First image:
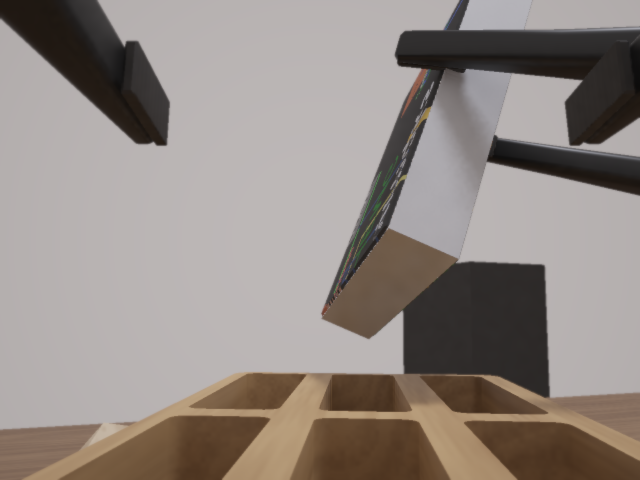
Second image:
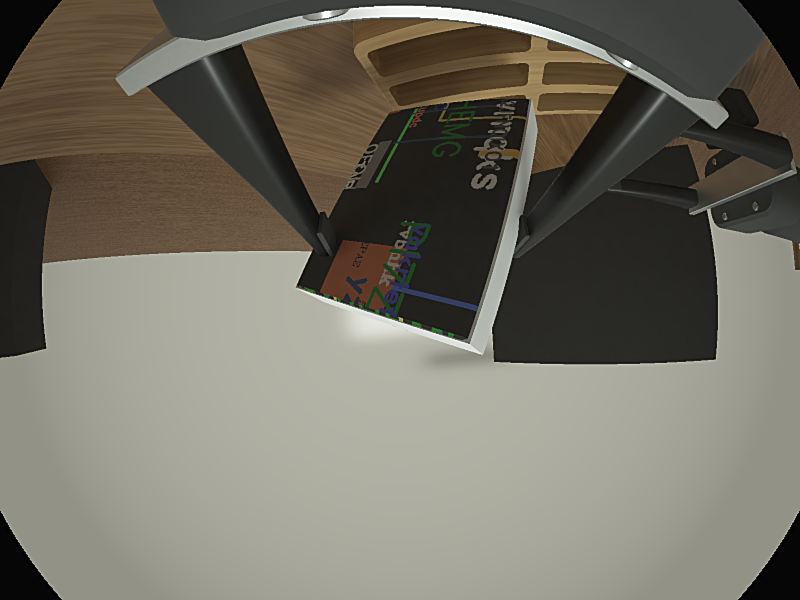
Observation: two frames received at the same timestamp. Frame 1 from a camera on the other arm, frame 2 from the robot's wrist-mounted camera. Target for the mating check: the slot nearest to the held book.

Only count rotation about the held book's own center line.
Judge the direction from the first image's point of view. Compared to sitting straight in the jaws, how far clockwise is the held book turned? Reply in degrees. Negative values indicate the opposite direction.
+29

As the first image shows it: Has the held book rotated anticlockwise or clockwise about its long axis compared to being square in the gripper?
Clockwise
